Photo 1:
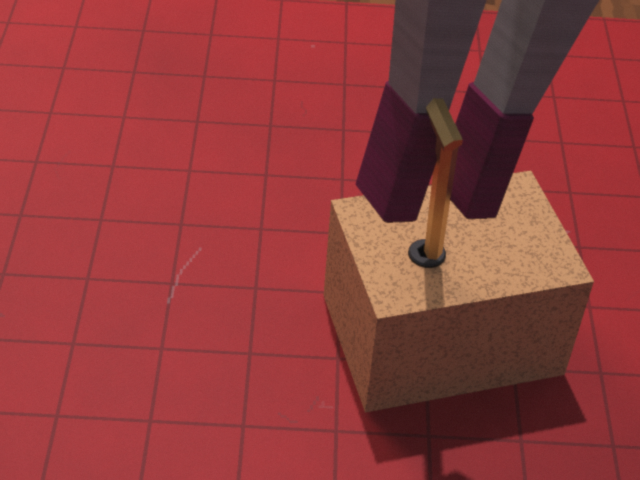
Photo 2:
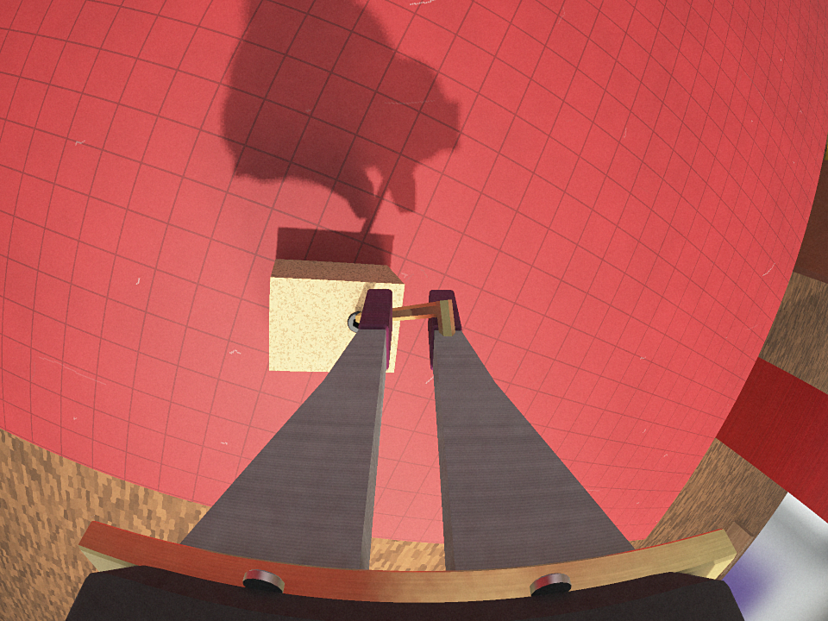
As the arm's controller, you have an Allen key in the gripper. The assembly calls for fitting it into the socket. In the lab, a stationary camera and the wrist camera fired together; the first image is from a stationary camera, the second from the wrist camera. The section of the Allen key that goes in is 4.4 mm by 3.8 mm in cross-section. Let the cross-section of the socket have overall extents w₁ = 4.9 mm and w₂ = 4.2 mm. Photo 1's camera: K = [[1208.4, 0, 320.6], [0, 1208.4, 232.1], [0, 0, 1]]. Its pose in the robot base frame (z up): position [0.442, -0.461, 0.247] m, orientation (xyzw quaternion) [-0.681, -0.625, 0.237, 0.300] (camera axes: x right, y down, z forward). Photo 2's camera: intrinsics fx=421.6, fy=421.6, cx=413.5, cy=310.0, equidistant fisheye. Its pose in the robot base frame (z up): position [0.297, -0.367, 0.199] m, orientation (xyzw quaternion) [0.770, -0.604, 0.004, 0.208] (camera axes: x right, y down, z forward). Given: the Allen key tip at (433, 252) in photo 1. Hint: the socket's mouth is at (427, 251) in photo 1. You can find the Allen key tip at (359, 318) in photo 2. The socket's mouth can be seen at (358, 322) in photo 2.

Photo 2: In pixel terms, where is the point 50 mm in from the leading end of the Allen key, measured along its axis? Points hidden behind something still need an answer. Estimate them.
(418, 311)

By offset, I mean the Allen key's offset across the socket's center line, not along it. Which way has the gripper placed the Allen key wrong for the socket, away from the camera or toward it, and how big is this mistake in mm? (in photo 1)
Toward the camera, 2.6 mm.

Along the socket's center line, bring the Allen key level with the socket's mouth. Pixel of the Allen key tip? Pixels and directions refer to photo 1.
(431, 259)

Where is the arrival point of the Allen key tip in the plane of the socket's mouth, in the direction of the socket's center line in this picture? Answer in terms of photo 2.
(358, 316)

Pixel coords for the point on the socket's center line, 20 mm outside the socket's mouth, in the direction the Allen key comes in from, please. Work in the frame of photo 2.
(366, 341)

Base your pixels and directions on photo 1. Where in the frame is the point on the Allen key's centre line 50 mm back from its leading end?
(444, 167)

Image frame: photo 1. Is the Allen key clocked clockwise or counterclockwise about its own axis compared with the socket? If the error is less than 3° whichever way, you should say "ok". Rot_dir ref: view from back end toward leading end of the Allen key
counterclockwise

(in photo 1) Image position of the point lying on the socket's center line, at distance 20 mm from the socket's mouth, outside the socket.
(437, 191)

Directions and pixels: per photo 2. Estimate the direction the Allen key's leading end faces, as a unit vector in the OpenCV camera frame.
[-0.46, 0.06, 0.88]

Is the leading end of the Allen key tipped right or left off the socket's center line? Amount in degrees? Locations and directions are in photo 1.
right, 1°

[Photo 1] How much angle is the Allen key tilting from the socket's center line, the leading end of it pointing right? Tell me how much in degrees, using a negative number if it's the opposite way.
1

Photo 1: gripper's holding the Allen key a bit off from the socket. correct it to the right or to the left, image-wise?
to the left

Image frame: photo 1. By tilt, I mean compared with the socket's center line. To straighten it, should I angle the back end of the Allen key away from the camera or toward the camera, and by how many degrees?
Away from the camera, 25 degrees

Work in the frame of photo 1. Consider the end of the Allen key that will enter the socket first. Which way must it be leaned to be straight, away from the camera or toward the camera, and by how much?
Toward the camera, 25°
